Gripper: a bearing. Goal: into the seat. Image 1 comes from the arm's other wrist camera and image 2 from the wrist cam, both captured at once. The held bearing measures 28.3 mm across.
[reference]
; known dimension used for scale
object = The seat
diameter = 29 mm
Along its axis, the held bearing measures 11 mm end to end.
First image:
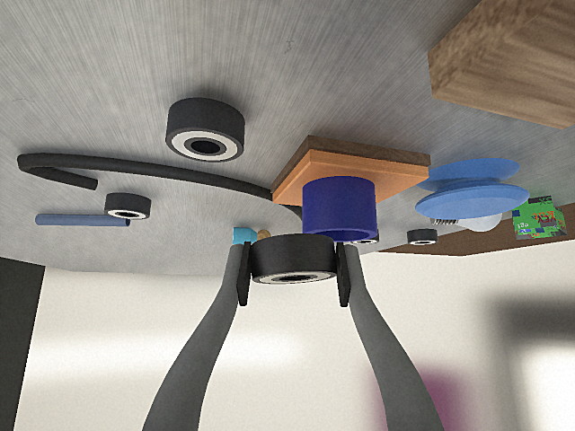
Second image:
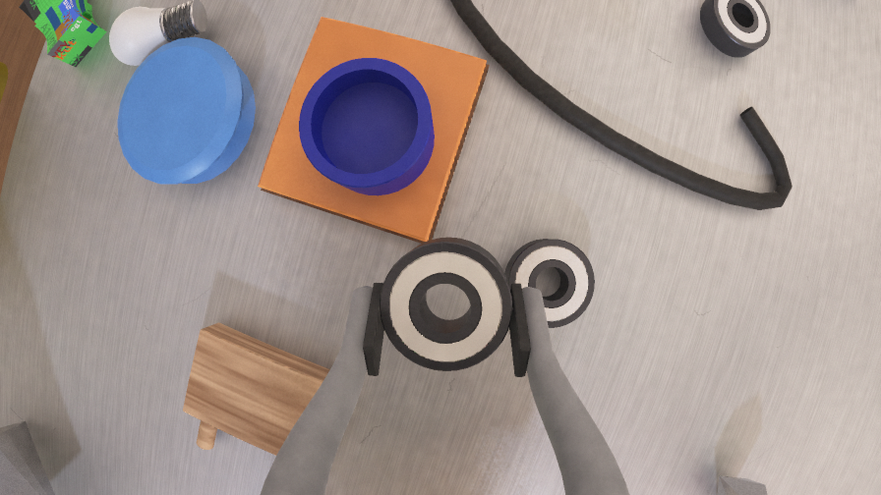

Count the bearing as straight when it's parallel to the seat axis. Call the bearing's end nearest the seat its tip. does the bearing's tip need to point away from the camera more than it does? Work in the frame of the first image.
no
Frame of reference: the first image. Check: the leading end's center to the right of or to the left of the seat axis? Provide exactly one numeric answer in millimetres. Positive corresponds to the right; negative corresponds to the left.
-18.9
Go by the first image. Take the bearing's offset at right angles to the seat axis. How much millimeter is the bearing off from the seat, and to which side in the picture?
18.9 mm to the left
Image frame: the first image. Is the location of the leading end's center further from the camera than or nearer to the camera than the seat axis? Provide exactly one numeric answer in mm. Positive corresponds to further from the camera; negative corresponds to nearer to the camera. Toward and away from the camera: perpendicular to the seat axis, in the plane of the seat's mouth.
-46.8
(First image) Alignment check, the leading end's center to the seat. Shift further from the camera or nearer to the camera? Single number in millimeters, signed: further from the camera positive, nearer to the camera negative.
46.8
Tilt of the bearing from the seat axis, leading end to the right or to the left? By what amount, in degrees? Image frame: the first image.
Left, 5°
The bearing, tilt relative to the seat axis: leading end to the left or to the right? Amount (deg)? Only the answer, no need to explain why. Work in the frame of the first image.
Left, 5°
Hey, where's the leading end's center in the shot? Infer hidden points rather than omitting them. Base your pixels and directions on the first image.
[292, 244]
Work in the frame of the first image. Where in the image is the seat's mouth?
[339, 236]
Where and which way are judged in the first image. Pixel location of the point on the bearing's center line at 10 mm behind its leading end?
[294, 274]
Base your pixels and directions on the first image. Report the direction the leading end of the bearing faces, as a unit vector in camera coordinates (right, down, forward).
[-0.06, -0.94, 0.33]
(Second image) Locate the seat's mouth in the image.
[363, 120]
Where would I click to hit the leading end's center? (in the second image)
[449, 297]
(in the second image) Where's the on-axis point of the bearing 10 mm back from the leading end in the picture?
[445, 307]
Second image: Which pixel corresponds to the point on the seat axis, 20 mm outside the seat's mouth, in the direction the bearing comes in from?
[348, 99]
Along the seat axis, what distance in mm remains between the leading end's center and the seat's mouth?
11.7 mm
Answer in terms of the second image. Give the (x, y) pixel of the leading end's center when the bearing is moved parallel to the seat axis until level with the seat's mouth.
[448, 291]
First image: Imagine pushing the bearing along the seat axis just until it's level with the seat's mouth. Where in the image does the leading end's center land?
[292, 212]
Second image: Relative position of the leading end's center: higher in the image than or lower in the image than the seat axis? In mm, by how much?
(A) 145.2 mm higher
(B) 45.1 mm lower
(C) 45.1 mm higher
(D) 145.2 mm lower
B
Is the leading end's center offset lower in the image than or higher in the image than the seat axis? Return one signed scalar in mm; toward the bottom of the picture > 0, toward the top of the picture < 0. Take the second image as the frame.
45.1
